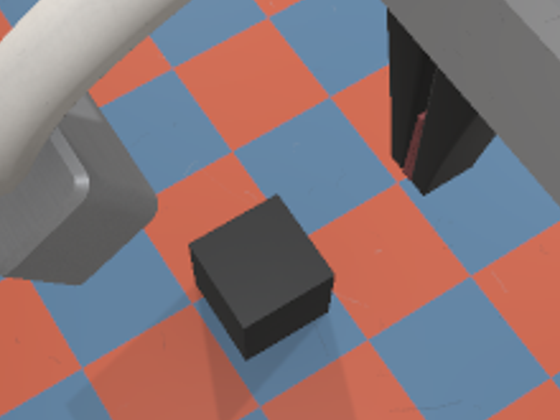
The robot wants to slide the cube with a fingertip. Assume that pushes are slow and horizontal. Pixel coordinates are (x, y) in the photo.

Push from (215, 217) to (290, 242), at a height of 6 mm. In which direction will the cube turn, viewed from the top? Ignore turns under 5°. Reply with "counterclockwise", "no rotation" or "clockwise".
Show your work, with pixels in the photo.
In the photo, it goes mostly right.
The center of mass is at (261, 279). Projected to the push's height, it's at (261, 291).
The push's line passes above the center of mass.
Pushing right, above the center of mass, turns it clockwise.
Answer: clockwise
